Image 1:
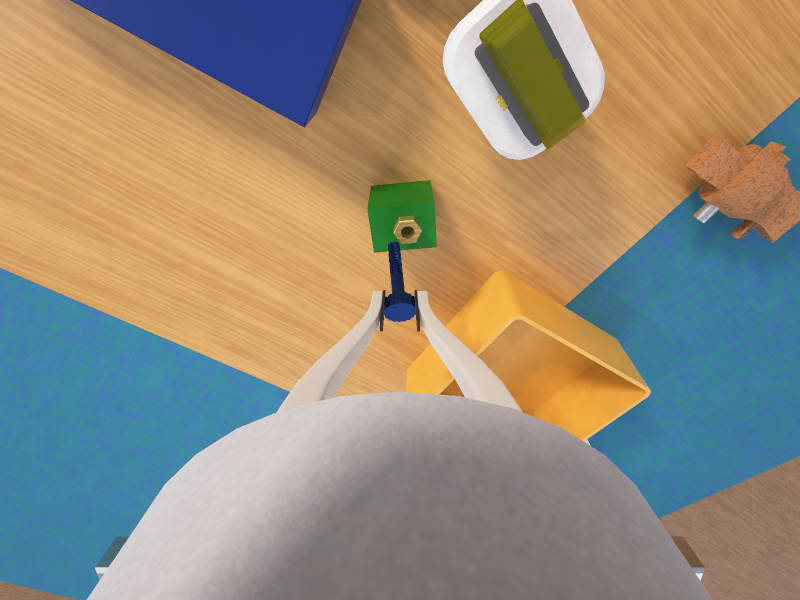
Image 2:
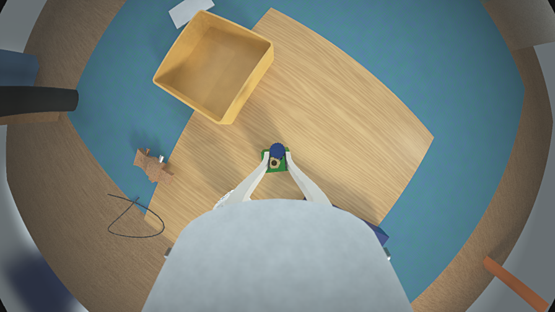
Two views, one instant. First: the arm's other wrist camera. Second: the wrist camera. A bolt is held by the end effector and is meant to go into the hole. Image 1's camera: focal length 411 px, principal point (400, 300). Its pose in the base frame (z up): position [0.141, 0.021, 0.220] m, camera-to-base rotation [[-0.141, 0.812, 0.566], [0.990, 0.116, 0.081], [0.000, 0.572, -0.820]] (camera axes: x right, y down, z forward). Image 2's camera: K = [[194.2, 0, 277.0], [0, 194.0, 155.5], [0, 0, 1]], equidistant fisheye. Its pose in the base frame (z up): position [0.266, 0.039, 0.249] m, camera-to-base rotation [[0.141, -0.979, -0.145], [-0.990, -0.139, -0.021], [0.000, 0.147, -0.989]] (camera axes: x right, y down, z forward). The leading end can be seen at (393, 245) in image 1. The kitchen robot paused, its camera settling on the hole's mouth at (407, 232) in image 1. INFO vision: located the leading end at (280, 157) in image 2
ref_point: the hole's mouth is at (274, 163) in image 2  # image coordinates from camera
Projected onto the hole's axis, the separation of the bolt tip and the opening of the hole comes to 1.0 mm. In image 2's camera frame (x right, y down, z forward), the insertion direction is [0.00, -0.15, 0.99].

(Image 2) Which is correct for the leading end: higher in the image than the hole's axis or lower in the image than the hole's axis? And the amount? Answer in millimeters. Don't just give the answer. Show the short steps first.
Leading end at (280, 157), hole at (274, 163)
Gap along the axis ≈ 1.0 mm
Pushed straight in, it lands at (280, 157)
Its miss has a component of 5.8 px toward the top of the picture
Scale that way ≈ 0.89 px/mm
Offset = 5.8 / 0.89 = 6.5 mm
Answer: higher, 6.5 mm

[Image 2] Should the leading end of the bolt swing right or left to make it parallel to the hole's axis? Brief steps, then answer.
Leading end at (280, 157)
30 mm back along its center line: (278, 152)
If it were straight, that would be at (280, 162)
The difference has a component of 2.5 px left
At about 1.06 px/mm, that's 2.5 / 1.06 = 2.4 mm
Its back end leans asin(2.4 / 30) = 5° that way, so its leading end points right
Answer: left

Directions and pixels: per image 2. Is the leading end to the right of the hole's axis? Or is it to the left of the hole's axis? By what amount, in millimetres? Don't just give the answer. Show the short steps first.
Leading end at (280, 157), hole at (274, 163)
Gap along the axis ≈ 1.0 mm
Pushed straight in, it lands at (280, 157)
Its miss has a component of 6.1 px right
Scale that way ≈ 0.91 px/mm
Offset = 6.1 / 0.91 = 6.7 mm
Answer: right, 6.7 mm

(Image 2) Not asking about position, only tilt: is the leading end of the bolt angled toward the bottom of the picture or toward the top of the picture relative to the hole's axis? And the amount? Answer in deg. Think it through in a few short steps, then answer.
Leading end at (280, 157)
30 mm back along its center line: (278, 152)
If it were straight, that would be at (280, 162)
The difference has a component of 9.6 px toward the top of the picture
At about 1.05 px/mm, that's 9.6 / 1.05 = 9.1 mm
Its back end leans asin(9.1 / 30) = 18° that way, so its leading end points toward the bottom of the picture
Answer: down, 18°
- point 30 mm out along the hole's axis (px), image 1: (408, 263)
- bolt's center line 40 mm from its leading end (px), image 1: (400, 311)
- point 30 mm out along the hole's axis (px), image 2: (273, 168)
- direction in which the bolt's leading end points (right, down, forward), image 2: [0.08, 0.16, 0.98]
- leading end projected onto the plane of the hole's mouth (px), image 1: (393, 244)
